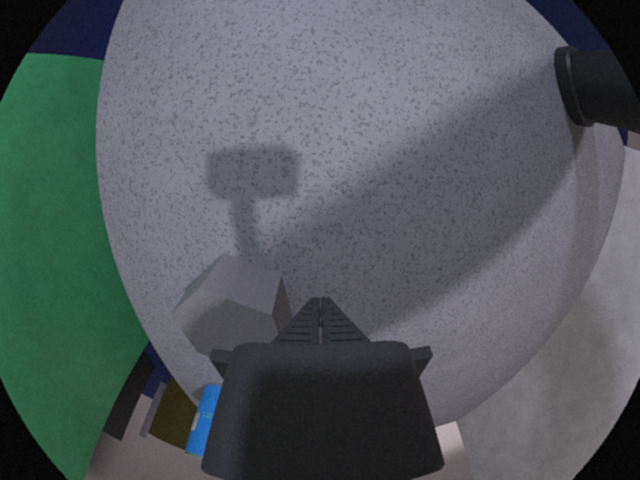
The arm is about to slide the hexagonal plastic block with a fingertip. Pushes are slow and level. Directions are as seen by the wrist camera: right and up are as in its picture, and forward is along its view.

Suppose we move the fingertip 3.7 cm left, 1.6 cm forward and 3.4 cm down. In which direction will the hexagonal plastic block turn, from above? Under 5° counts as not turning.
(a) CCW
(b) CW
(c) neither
b
